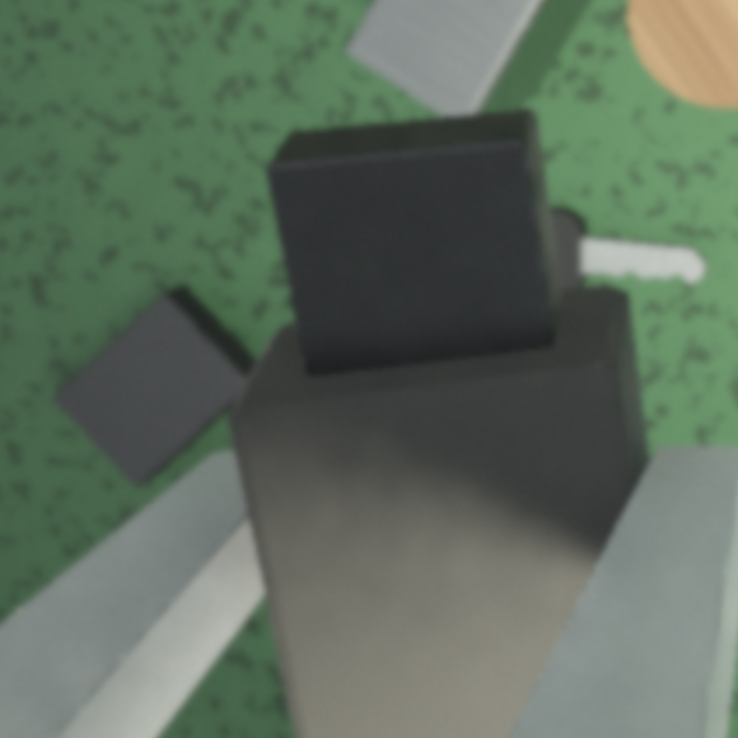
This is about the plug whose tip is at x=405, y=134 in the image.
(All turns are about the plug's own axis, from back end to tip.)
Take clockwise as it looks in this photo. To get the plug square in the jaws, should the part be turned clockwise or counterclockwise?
clockwise
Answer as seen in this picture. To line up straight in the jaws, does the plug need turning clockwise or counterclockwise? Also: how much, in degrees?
13° clockwise
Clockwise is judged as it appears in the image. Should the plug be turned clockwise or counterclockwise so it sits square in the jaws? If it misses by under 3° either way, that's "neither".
clockwise
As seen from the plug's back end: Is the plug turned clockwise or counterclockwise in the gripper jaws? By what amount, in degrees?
13° clockwise
